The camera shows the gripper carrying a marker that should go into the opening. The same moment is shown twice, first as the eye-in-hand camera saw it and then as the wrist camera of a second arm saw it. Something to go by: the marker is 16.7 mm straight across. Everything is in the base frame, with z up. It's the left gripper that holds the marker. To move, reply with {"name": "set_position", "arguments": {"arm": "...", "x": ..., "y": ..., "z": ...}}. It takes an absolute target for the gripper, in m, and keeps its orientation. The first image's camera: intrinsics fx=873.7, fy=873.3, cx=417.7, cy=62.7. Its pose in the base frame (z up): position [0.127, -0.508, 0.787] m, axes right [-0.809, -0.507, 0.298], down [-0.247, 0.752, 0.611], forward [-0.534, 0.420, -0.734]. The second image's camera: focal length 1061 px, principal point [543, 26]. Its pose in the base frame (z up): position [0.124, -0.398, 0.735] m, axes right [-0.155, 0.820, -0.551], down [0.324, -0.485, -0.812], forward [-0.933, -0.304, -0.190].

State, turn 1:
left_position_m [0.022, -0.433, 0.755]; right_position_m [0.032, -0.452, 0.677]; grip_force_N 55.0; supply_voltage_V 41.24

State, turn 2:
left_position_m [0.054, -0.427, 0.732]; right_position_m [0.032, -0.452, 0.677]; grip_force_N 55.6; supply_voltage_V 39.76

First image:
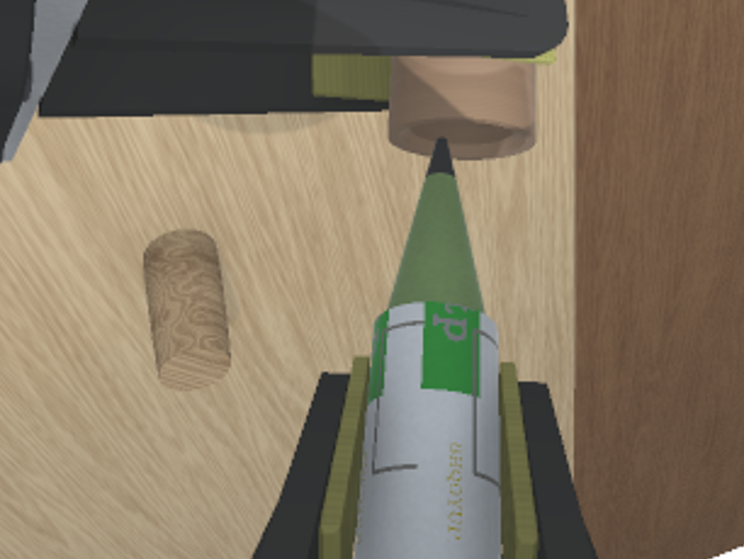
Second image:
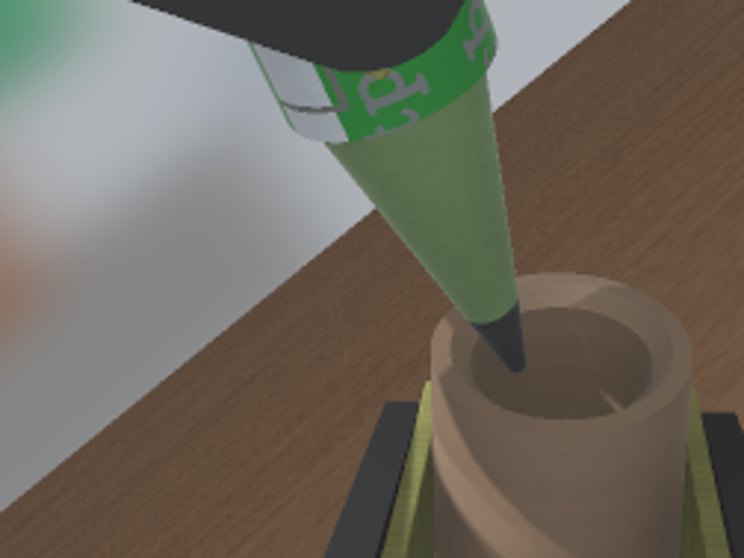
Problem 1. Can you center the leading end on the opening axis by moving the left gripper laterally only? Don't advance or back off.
{"name": "set_position", "arguments": {"arm": "left", "x": 0.048, "y": -0.424, "z": 0.730}}
